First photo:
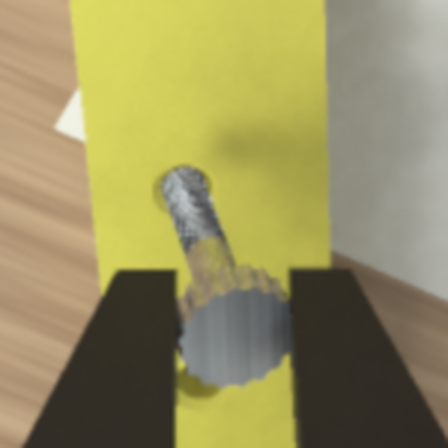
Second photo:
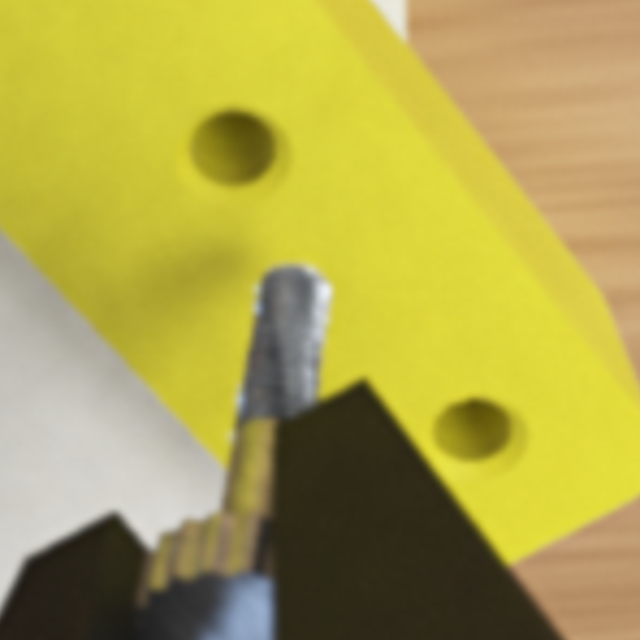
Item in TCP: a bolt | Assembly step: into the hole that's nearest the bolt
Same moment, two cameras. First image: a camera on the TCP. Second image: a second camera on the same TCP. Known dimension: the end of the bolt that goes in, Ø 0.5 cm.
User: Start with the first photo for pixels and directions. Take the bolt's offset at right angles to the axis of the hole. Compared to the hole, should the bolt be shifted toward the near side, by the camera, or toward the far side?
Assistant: Toward the far side, 7 mm.
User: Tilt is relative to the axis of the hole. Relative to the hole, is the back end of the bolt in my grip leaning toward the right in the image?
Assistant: Yes
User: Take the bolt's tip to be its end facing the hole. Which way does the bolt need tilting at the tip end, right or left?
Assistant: Right
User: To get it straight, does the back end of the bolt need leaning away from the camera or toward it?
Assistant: Away from the camera
